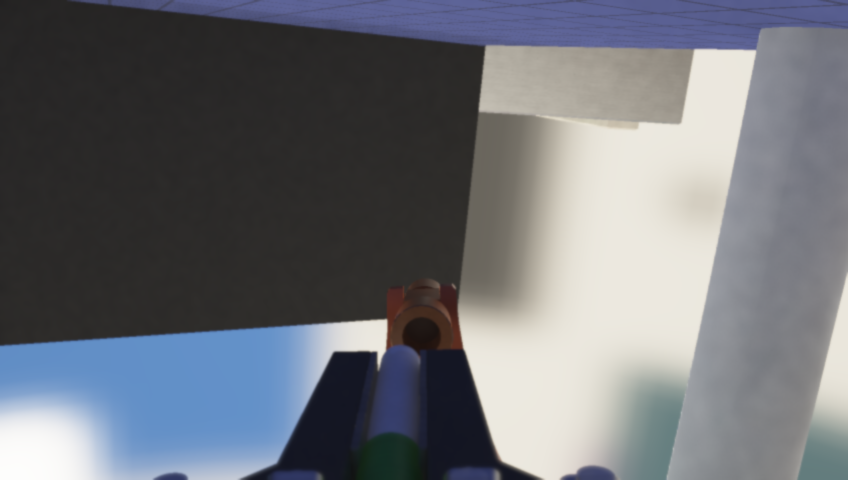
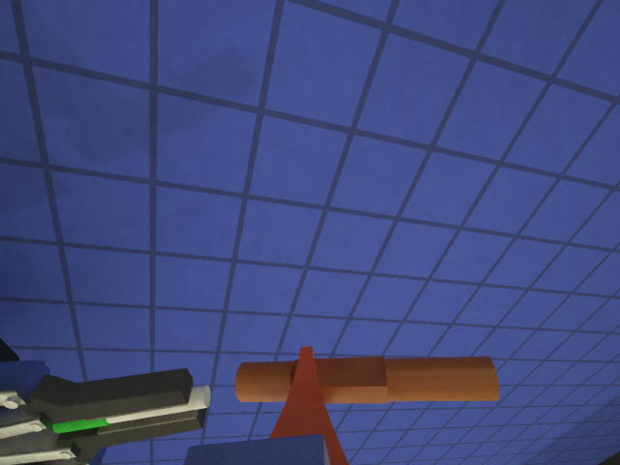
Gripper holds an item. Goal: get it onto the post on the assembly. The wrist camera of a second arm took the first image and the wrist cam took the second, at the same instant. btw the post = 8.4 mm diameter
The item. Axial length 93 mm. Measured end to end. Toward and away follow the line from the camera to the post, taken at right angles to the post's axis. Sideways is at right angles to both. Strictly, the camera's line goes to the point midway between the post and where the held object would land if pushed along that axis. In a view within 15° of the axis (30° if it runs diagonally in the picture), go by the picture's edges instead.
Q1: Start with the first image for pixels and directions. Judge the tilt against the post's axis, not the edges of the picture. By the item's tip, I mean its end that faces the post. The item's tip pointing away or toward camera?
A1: toward
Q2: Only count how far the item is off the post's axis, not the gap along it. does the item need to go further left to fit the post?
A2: yes
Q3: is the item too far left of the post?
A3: no
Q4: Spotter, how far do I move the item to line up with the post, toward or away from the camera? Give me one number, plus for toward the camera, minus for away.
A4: -1.1 mm
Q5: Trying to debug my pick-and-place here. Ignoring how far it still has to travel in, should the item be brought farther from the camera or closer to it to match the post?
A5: Farther
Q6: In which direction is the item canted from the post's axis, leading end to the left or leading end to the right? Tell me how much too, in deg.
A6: 1° left
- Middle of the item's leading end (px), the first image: (421, 336)
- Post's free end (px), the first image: (400, 364)
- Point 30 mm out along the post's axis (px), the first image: (404, 321)
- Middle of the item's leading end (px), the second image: (242, 381)
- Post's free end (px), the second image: (207, 396)
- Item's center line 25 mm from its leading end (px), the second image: (302, 380)
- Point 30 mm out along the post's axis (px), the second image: (279, 384)
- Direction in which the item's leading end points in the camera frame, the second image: [-0.98, 0.09, 0.17]
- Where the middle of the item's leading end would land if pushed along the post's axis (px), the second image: (204, 387)
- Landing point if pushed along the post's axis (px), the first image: (421, 360)
